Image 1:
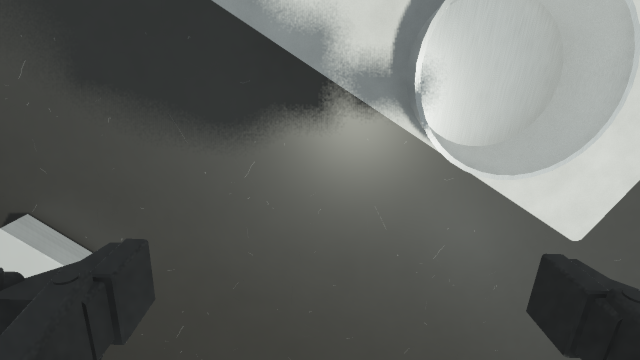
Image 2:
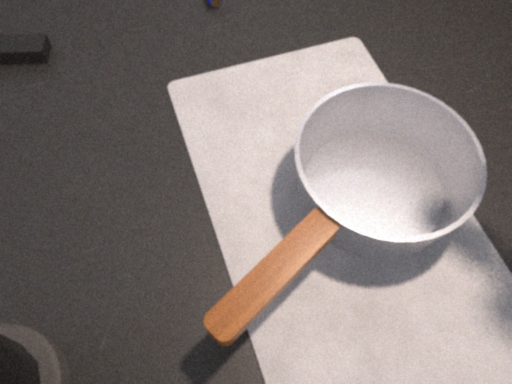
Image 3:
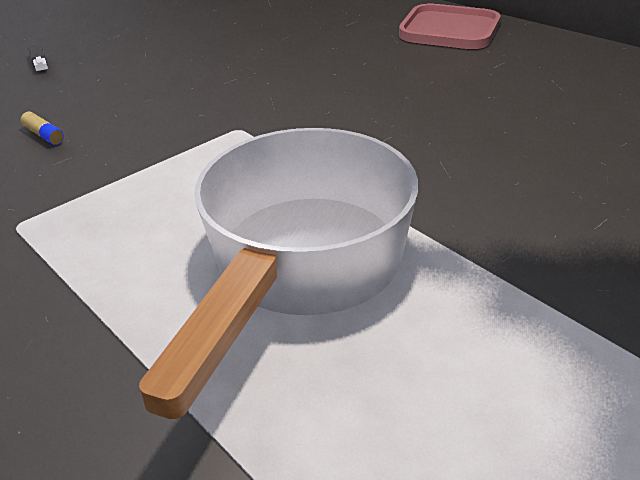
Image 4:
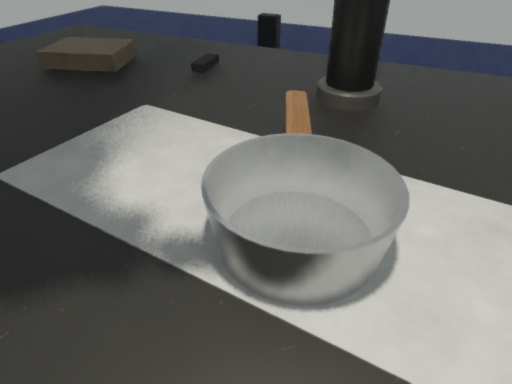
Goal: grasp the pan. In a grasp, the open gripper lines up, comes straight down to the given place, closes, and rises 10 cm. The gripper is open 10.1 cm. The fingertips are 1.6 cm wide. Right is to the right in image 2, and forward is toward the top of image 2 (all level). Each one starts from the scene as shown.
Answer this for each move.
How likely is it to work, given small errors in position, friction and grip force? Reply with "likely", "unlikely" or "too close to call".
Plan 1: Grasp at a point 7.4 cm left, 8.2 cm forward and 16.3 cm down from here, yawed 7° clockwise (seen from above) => unlikely
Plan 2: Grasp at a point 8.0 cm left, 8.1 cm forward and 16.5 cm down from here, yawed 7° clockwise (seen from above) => unlikely
